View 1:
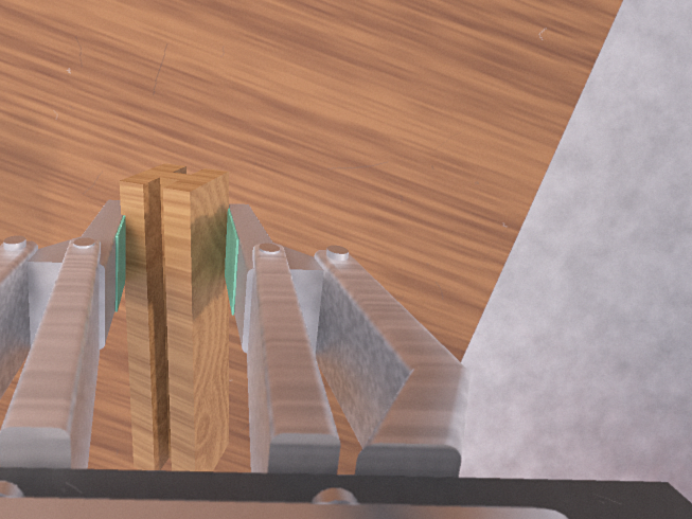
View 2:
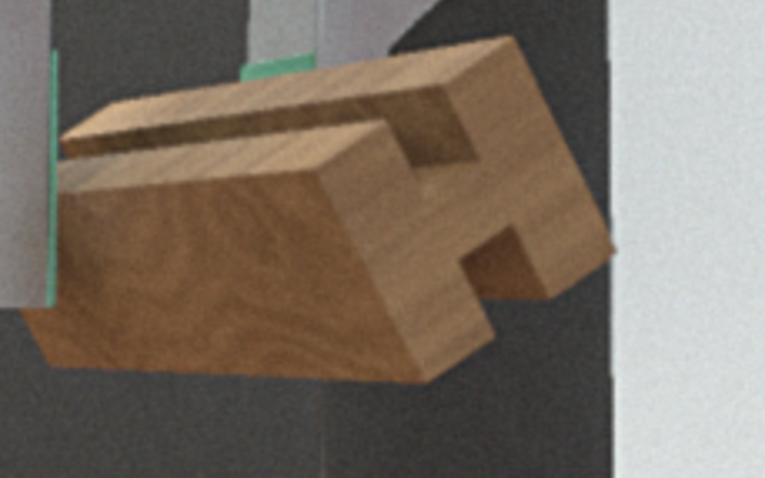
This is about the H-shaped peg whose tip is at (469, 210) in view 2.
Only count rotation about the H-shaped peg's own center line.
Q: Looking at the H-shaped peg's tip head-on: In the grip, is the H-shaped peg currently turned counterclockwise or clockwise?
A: Counterclockwise

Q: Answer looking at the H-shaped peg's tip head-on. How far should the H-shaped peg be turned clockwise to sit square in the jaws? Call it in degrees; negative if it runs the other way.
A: 31

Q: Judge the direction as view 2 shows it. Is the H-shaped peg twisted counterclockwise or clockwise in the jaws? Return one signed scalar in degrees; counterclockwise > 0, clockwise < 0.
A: 31

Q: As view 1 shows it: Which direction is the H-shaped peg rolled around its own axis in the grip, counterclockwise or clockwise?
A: Clockwise
